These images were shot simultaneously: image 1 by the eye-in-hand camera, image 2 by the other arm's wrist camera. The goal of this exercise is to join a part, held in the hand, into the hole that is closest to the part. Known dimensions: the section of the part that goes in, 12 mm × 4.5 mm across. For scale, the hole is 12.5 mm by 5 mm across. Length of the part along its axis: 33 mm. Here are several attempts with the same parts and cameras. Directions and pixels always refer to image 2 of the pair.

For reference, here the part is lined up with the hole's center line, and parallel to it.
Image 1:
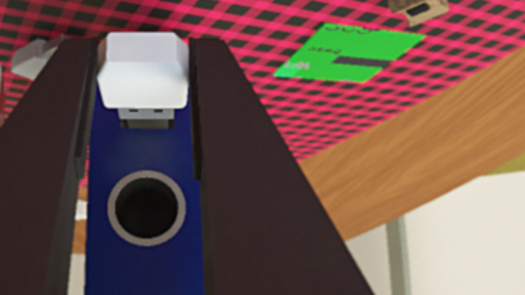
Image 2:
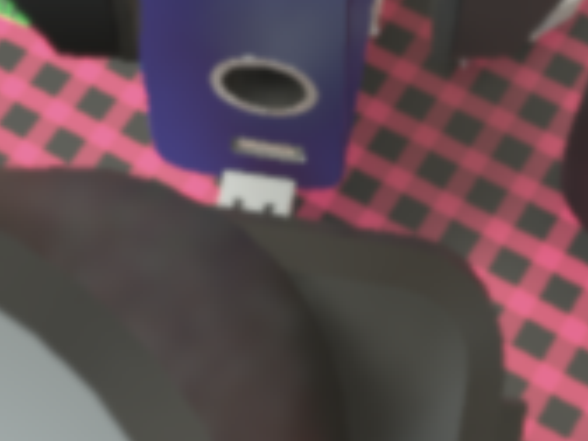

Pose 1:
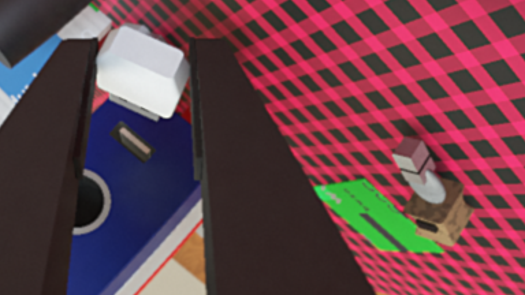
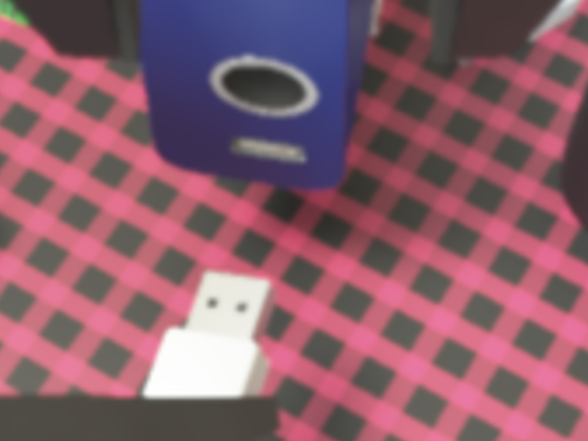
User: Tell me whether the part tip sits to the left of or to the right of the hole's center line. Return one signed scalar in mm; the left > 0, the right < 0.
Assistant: -0.5
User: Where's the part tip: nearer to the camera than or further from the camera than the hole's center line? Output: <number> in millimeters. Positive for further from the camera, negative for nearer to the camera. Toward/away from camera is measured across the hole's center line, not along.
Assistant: 3.4
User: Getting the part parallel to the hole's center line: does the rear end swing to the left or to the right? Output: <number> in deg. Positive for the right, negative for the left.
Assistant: 7
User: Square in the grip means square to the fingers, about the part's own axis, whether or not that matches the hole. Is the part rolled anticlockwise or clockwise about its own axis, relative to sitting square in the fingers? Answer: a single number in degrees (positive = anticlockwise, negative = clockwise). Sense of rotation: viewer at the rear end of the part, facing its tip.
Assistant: -24
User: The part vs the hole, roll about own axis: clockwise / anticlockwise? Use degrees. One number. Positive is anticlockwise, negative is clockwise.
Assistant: 17
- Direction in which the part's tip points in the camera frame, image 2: [0.30, -0.85, 0.43]
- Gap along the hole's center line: 23.7 mm

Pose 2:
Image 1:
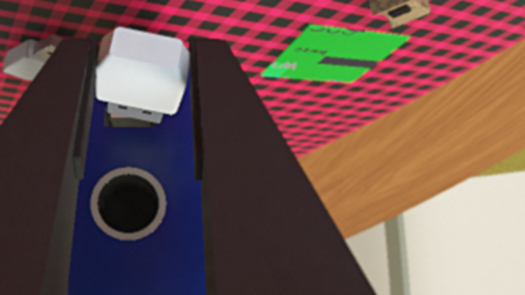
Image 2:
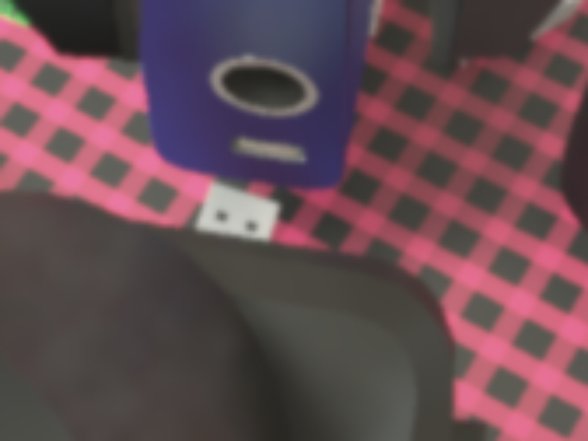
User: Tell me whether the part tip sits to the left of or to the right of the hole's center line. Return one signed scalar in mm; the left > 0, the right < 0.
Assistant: 2.0
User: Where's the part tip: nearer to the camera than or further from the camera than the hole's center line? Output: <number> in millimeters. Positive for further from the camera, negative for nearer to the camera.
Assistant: -1.4
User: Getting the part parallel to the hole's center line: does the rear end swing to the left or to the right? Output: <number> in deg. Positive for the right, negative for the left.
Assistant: 6
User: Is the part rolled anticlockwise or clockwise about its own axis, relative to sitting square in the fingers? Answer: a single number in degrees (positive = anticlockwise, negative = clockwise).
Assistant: -10
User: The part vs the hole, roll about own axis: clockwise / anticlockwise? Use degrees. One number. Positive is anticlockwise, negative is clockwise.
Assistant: -10
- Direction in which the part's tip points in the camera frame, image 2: [0.27, -0.86, 0.44]
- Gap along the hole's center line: 10.6 mm

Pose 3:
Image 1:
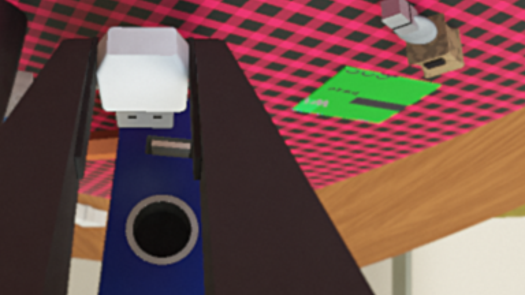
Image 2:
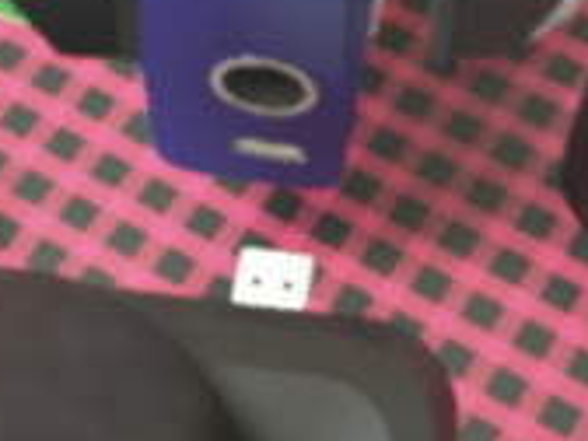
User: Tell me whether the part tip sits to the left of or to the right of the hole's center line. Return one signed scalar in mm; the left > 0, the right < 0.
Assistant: -5.8
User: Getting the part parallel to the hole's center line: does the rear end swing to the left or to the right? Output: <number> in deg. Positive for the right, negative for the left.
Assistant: 0
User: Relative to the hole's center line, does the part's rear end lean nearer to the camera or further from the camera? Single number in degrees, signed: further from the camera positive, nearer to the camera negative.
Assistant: 4
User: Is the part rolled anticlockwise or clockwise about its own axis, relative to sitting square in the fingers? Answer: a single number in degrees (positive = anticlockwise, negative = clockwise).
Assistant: 0
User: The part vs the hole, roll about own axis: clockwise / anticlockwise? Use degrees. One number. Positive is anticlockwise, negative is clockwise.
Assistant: 6
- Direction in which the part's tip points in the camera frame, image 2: [0.17, -0.91, 0.37]
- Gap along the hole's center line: 19.6 mm
